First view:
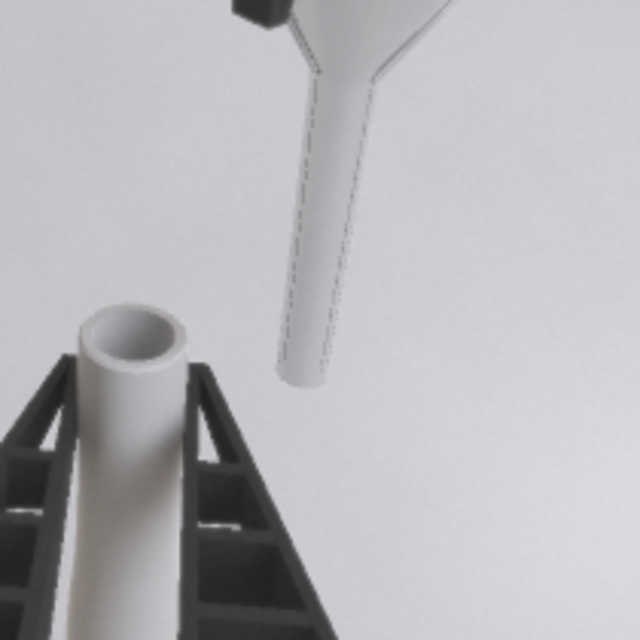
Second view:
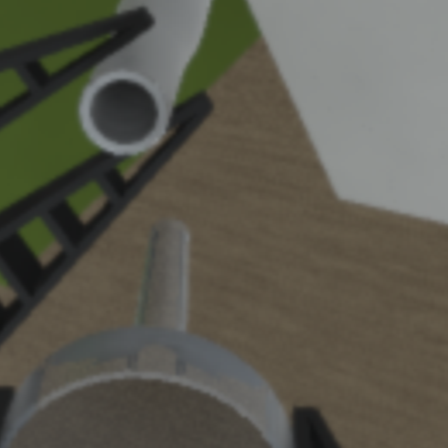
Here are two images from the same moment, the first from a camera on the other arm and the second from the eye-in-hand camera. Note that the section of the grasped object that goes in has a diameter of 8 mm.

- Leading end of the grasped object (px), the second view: (169, 235)
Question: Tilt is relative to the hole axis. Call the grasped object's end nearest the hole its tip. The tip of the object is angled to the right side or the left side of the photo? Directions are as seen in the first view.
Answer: It is angled to the left side.
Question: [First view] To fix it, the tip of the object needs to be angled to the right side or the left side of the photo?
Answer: It needs to be angled to the right side.
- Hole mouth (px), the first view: (133, 334)
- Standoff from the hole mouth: 0.3 mm
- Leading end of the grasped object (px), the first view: (301, 372)
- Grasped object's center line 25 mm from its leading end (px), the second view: (162, 308)
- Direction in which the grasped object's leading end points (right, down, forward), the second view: [0.09, -0.28, 0.95]
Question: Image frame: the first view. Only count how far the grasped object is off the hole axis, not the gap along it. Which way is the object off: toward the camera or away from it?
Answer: Toward the camera, 5.0 mm.
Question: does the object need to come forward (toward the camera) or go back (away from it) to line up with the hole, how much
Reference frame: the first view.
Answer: back, 5.0 mm
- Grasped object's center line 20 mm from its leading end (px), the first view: (321, 233)
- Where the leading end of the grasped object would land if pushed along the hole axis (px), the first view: (301, 374)
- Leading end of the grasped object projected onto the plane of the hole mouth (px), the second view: (169, 235)
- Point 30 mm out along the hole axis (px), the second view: (96, 180)
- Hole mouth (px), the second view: (123, 112)
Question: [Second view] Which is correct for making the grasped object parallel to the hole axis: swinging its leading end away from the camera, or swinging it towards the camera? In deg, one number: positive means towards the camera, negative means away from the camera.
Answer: 0
